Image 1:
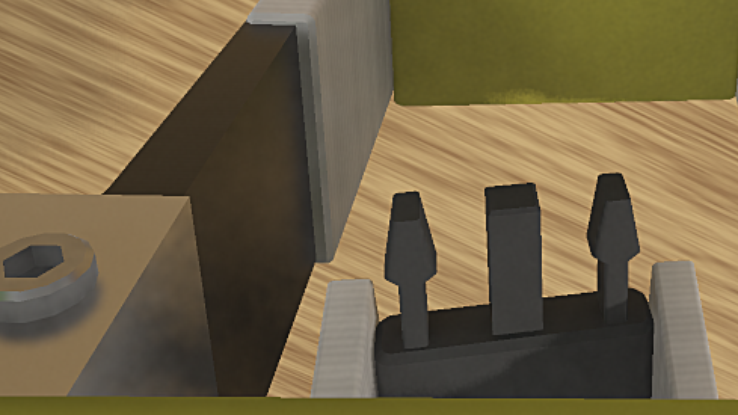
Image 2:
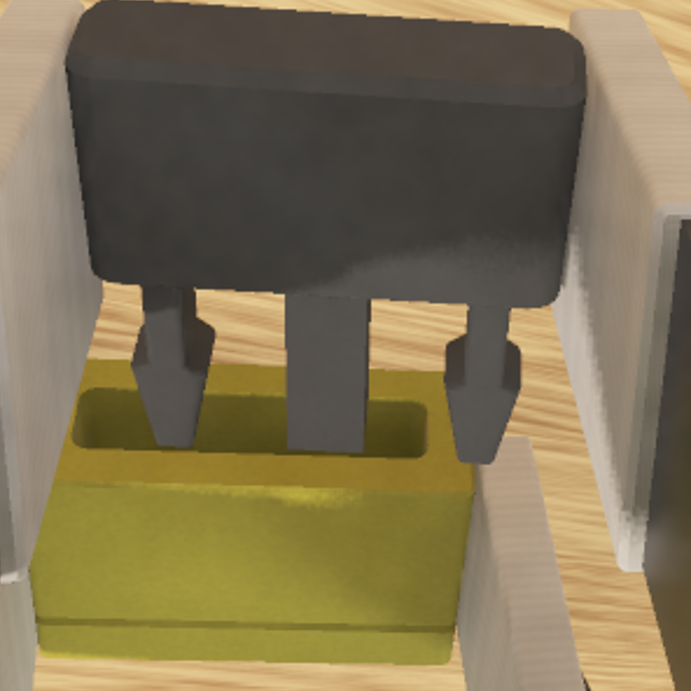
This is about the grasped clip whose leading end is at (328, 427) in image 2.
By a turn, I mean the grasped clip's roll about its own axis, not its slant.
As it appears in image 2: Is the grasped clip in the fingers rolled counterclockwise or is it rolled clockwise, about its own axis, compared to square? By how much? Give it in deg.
clockwise, 5°
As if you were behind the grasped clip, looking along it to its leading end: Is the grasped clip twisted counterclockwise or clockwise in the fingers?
clockwise
